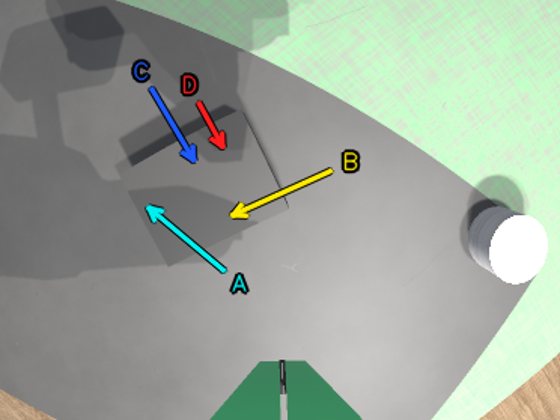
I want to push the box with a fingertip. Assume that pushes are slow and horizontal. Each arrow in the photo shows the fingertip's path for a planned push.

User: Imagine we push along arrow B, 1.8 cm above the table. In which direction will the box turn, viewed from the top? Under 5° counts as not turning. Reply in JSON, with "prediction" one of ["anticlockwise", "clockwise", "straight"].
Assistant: {"prediction": "clockwise"}
